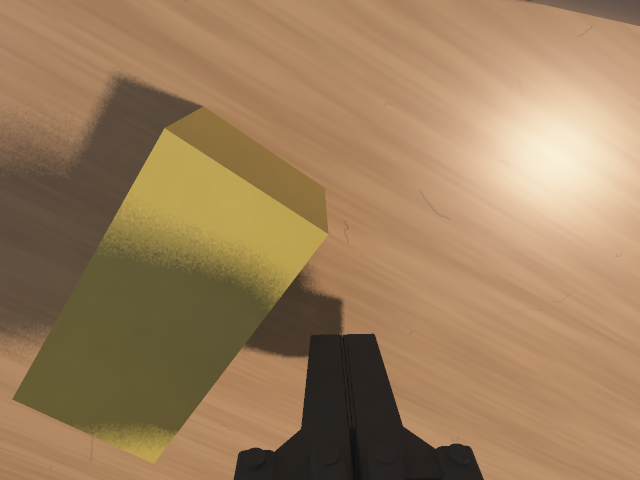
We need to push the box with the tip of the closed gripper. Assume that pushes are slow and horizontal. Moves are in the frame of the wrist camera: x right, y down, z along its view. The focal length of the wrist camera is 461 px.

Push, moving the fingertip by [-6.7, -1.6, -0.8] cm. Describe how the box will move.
It slides, and turns clockwise by about 45° (seen from above).

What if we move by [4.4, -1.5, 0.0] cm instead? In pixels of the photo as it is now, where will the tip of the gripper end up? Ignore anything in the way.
[483, 318]

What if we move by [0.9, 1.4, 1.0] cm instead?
[368, 399]
